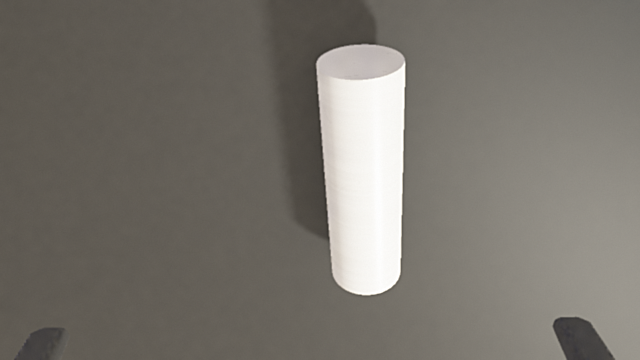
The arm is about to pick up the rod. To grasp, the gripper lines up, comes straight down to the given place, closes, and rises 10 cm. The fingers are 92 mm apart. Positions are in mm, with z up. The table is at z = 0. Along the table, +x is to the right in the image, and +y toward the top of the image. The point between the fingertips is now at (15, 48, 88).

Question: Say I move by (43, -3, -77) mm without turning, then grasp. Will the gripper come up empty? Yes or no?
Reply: No

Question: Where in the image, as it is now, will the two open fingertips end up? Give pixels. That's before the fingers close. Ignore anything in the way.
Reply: (300, 135) and (594, 131)

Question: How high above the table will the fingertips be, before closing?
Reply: 10 mm
